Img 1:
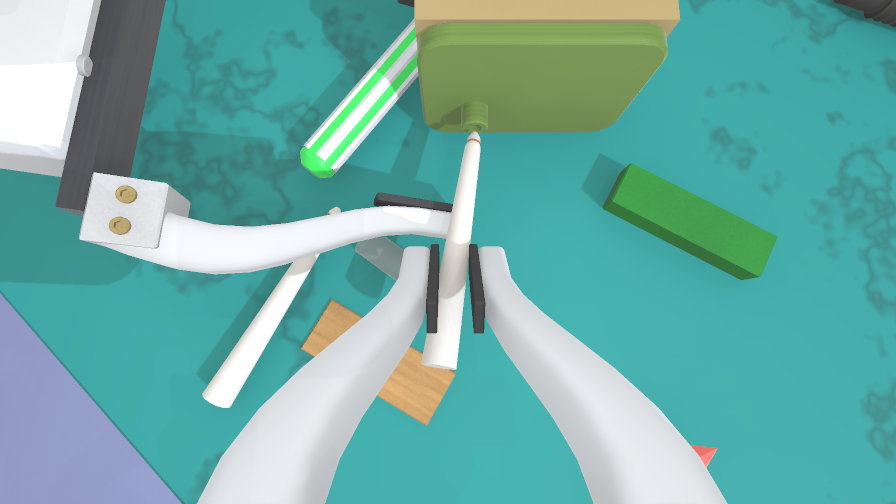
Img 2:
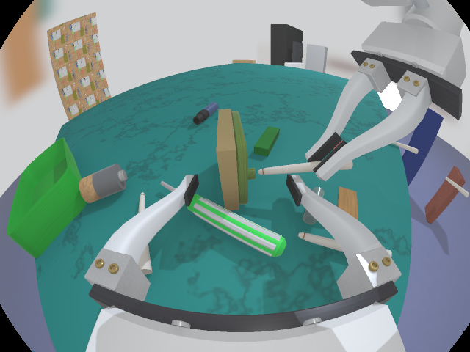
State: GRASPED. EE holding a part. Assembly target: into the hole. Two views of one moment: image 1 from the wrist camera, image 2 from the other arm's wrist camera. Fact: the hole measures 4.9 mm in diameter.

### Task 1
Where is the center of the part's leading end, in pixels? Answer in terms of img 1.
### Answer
(475, 133)
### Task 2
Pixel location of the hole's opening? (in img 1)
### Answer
(474, 128)
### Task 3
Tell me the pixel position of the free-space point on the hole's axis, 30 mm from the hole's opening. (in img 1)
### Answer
(475, 217)
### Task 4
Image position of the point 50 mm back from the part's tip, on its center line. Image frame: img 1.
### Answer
(451, 281)
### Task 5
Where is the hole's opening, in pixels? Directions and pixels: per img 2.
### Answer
(254, 173)
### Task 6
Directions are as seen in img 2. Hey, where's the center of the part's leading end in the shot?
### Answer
(258, 172)
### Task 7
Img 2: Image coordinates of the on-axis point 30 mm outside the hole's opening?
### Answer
(292, 170)
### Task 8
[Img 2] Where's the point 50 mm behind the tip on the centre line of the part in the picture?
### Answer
(322, 165)
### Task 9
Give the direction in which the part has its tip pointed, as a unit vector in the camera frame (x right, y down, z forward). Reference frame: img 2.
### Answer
[-0.98, 0.10, 0.17]
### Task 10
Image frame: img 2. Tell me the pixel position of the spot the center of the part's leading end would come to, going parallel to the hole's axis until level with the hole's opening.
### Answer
(254, 172)
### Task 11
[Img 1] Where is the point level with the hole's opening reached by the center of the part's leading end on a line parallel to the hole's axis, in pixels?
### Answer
(474, 126)
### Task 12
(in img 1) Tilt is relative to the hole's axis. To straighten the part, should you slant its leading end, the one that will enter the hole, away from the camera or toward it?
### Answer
toward
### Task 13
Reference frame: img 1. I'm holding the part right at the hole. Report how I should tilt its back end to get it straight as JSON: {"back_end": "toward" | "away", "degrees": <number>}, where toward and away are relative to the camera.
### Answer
{"back_end": "away", "degrees": 10}
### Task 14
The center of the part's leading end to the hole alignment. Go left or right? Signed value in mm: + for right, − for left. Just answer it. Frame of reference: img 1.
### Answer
0
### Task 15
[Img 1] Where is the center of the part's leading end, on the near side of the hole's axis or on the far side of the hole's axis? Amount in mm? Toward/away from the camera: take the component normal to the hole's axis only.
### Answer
near side, 1 mm
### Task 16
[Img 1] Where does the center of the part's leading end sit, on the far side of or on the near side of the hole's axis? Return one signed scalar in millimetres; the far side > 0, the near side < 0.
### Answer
-1
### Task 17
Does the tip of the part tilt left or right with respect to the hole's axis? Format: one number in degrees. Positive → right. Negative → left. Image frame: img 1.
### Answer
8
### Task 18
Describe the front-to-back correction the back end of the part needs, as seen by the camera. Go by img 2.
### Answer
Leaning away from the camera
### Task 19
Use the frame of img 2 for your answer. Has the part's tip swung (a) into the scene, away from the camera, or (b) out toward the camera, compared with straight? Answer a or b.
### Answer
a
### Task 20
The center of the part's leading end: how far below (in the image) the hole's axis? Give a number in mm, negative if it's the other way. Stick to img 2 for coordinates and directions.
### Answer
-1
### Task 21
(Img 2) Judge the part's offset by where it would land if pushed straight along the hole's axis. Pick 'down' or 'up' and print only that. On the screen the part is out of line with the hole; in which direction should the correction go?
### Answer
down
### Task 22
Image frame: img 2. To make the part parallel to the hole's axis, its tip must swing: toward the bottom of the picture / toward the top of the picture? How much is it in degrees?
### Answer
up, 1°
